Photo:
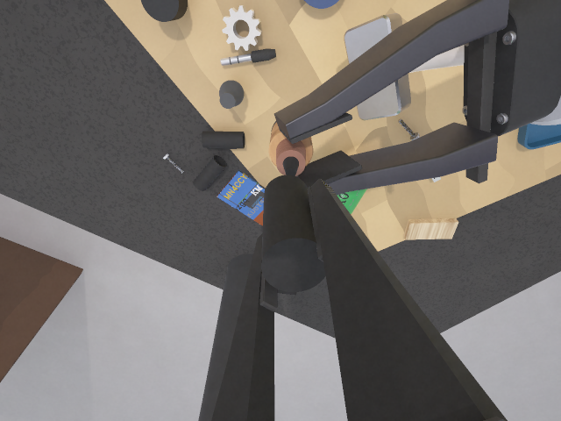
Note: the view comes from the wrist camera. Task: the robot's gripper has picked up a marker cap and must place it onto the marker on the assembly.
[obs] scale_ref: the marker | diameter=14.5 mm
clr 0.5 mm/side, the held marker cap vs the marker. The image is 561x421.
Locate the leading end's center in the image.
(286, 195)
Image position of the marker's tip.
(290, 173)
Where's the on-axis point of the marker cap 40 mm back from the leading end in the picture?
(294, 258)
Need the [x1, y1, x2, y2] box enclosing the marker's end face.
[285, 168, 296, 177]
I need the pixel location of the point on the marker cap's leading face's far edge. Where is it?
(286, 215)
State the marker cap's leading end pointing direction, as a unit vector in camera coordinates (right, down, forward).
[-0.04, -0.47, 0.88]
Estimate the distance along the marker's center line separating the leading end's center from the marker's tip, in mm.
11.7 mm
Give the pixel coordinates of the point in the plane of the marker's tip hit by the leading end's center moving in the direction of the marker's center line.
(286, 181)
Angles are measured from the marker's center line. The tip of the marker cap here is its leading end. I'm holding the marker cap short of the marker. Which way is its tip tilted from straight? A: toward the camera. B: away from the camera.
B
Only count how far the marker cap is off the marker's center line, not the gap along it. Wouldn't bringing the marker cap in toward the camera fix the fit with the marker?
Yes
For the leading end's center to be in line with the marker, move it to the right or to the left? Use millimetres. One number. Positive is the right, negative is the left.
+1.7
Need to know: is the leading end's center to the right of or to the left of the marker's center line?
left
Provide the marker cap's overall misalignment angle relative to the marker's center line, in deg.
7°
